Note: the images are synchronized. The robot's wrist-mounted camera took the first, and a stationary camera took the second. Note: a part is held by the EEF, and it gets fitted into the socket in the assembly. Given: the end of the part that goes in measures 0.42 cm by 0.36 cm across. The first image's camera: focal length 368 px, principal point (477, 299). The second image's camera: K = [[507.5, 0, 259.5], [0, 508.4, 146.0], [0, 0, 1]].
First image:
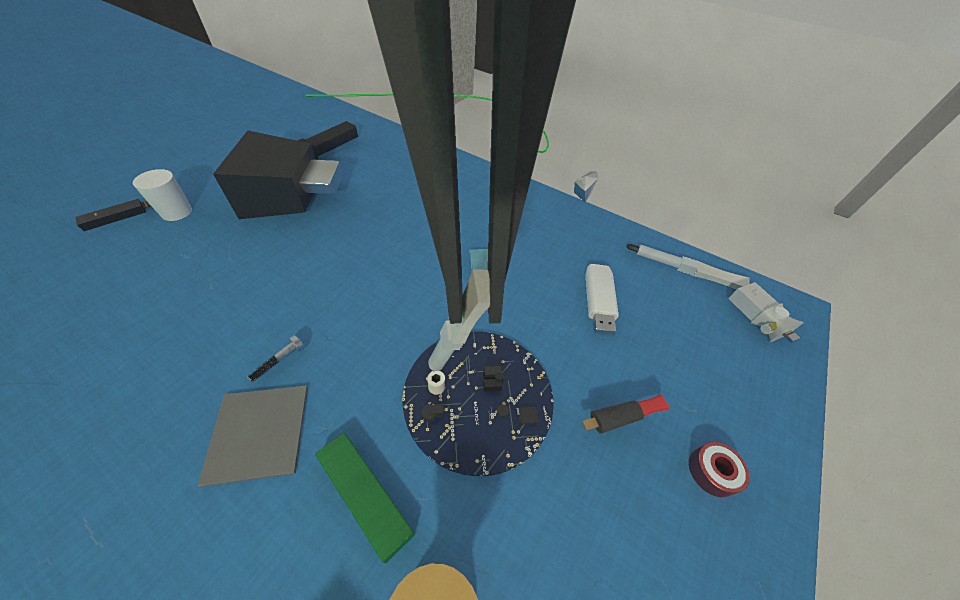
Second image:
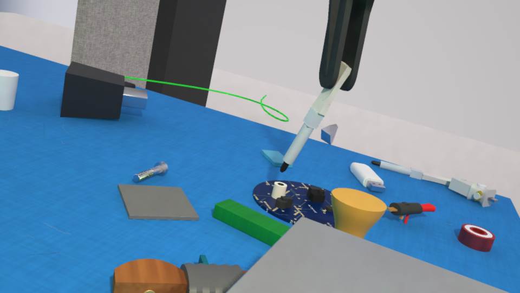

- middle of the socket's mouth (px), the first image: (436, 378)
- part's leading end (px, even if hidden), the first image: (432, 368)
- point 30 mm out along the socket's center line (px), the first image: (434, 347)
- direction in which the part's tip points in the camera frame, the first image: [-0.29, 0.46, 0.84]
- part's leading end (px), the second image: (281, 171)
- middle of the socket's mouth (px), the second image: (280, 184)
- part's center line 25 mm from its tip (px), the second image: (299, 141)
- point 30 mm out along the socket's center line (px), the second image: (291, 142)
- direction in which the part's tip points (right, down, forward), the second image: [-0.47, 0.82, 0.34]
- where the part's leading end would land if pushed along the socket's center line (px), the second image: (278, 183)
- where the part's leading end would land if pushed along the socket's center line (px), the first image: (433, 377)
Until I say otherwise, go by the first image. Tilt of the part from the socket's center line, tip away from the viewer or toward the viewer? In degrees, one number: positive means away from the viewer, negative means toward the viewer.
12
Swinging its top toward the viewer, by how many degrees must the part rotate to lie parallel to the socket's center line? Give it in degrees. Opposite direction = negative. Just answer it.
-12
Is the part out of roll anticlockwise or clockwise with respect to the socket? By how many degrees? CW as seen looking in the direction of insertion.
Hard to tell from this view: somewhere between 11° clockwise and 20° anticlockwise. A closer look or another angle would help.
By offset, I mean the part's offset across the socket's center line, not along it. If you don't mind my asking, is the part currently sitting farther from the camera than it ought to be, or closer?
farther
